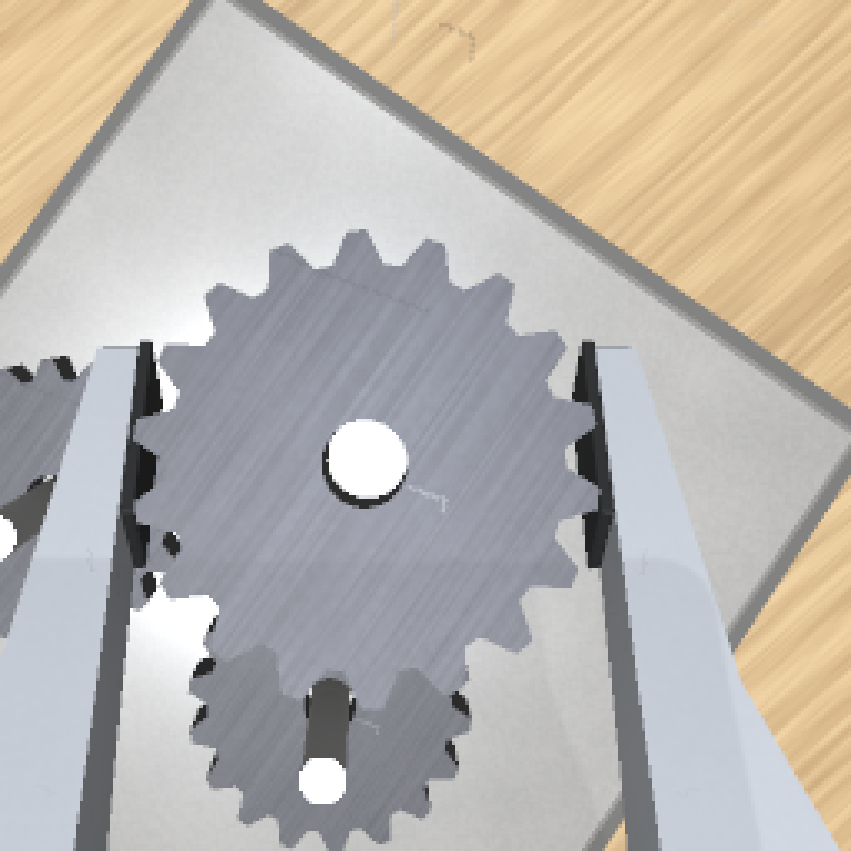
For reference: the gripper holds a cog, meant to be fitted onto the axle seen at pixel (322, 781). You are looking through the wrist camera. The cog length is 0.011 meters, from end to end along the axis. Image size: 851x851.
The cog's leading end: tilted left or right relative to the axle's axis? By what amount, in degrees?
Right, 1°
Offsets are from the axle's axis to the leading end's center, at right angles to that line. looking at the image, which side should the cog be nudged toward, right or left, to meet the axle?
left
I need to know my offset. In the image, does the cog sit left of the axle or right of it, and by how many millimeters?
Right of it, 5 mm
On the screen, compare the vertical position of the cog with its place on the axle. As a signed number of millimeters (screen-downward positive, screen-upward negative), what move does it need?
+40 mm
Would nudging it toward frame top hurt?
Yes
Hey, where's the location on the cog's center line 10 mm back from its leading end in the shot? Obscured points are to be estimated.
(365, 463)
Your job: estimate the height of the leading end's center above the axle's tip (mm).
43 mm
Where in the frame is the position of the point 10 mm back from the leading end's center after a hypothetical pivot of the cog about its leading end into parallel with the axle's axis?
(367, 470)
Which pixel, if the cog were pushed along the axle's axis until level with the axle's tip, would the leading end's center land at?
(367, 417)
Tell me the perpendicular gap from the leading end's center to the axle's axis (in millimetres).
40 mm
